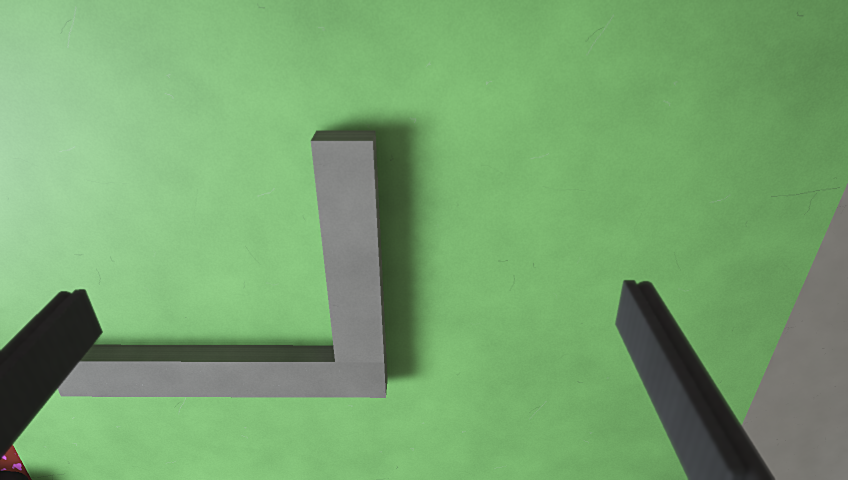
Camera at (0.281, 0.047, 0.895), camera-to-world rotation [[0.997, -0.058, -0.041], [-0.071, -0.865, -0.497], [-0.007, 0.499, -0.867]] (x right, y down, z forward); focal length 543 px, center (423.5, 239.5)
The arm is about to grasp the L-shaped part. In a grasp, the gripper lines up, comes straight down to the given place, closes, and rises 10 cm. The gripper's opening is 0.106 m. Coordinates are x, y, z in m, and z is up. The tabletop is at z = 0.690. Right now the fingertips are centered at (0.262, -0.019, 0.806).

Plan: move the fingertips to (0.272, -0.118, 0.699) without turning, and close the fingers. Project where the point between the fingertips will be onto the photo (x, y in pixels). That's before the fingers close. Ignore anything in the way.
(432, 337)

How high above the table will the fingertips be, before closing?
0.009 m

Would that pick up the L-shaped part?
Yes

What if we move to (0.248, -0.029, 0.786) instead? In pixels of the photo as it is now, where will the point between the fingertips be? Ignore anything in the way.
(312, 292)

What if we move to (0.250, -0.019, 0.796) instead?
(303, 280)
